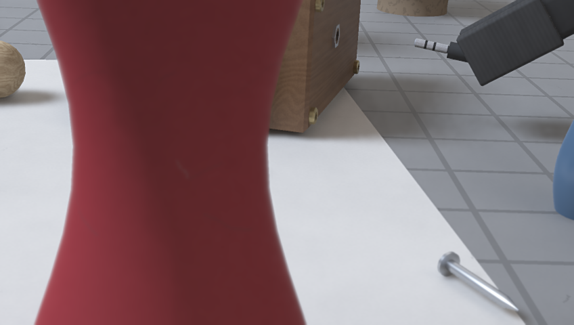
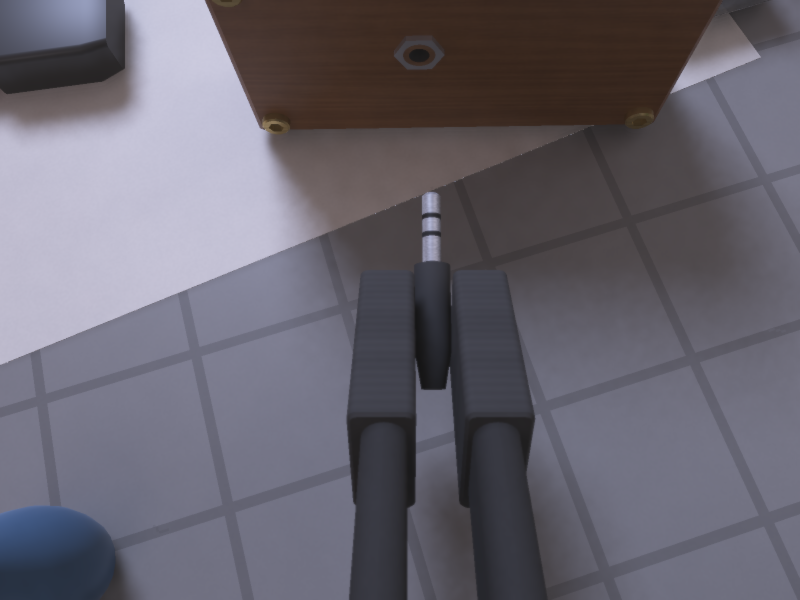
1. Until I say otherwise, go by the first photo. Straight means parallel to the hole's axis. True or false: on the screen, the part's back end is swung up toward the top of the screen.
False
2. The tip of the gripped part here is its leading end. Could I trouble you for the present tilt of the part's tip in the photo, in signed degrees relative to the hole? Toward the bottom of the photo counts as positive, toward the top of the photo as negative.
-6.7°
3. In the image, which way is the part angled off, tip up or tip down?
Tip up
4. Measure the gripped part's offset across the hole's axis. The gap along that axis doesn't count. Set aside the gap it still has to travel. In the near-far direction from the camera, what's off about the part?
It's too far from the camera.
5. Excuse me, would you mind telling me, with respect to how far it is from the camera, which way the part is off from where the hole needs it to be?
Too far from the camera
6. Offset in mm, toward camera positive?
-2.1 mm
